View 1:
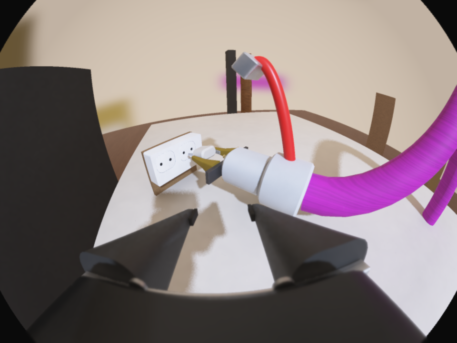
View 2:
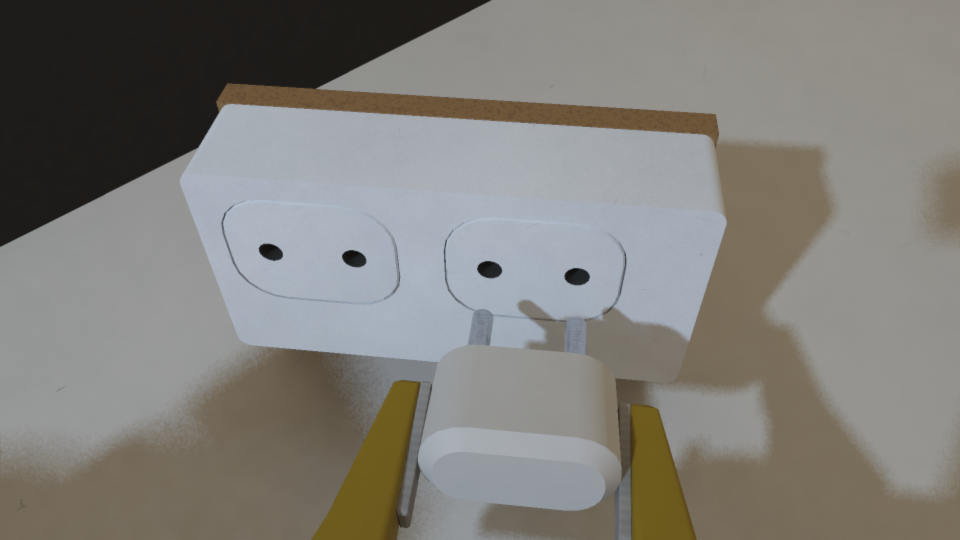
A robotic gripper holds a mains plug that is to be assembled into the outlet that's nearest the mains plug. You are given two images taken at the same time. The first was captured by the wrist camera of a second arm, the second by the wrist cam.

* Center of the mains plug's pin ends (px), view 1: [192, 152]
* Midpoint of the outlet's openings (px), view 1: [187, 150]
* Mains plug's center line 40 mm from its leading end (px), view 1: [209, 152]
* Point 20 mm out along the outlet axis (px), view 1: [195, 153]
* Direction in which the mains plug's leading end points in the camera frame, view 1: [-0.81, -0.10, 0.58]
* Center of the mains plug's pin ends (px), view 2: [529, 319]
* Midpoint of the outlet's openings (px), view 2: [533, 273]
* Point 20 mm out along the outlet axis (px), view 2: [526, 346]
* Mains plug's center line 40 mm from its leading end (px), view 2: [518, 475]
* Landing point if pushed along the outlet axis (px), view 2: [533, 273]
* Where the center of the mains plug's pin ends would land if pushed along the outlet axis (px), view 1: [187, 150]

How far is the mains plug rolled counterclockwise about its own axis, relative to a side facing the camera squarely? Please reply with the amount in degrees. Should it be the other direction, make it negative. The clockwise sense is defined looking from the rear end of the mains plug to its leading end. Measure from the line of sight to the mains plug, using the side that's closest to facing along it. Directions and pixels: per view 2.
-1

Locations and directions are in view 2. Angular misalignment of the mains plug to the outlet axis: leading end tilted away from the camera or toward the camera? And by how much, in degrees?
Away, 11 deg

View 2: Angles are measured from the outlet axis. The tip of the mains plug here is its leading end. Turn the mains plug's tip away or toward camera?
toward

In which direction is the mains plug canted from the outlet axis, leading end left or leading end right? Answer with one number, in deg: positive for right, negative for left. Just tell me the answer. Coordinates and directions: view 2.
-1

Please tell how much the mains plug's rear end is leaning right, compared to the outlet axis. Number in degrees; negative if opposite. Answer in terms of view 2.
1

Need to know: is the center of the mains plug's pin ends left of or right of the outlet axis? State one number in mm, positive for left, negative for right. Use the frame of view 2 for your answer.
0

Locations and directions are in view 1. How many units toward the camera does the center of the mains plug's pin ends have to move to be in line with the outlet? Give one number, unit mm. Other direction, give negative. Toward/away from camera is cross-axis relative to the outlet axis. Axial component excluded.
0

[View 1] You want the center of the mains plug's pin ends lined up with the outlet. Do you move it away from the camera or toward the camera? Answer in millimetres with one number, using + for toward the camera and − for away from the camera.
0
